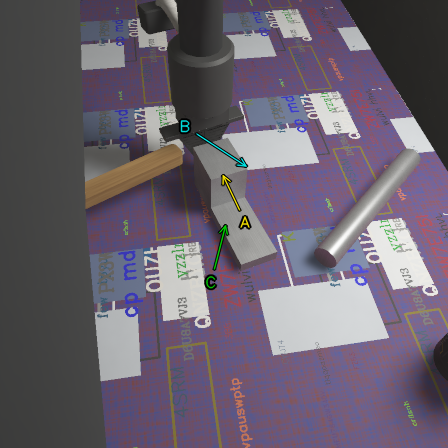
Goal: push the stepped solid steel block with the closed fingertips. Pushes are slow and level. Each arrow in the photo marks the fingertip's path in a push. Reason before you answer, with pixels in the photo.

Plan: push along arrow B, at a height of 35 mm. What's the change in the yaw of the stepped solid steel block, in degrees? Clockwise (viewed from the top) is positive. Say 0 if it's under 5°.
Center of mass: (225, 190)
Path: (196, 133) to (245, 166)
Looking along the push, its line passes 37 mm left of the center of mass.
Pushing on the left turns it clockwise.
Answer: 17
